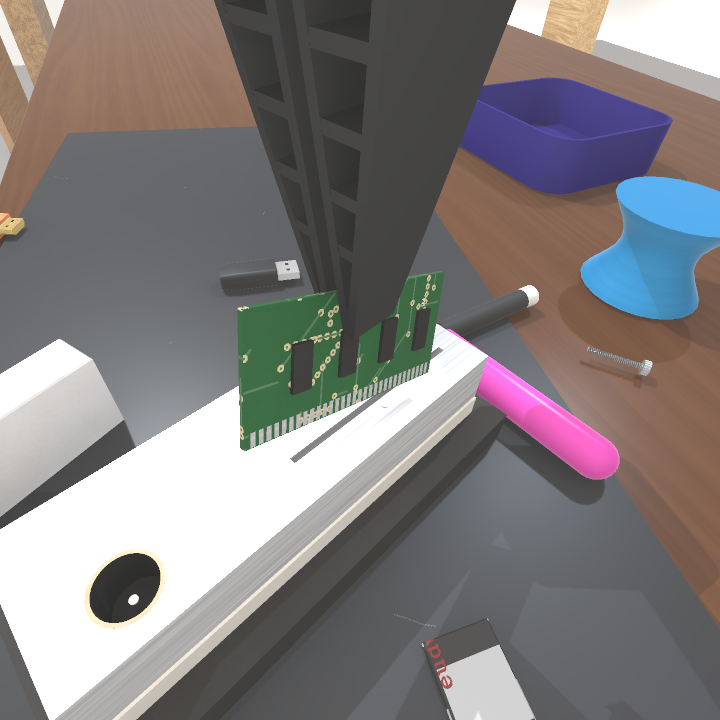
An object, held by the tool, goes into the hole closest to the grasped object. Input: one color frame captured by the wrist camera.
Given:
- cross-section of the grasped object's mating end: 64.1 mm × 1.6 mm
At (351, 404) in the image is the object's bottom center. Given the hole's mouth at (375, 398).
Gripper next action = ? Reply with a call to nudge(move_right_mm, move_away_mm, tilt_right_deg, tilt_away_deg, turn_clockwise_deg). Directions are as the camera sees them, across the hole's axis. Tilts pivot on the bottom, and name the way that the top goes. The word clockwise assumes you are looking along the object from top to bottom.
nudge(6.6, 16.5, -1, -22, 0)
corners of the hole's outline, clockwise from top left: (291, 457), (437, 347), (442, 351), (296, 461)
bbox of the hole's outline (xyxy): [291, 347, 442, 461]
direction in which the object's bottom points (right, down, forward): [-0.09, 0.91, 0.40]
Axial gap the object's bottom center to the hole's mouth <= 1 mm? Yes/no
no
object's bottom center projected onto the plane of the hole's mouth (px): (349, 441)
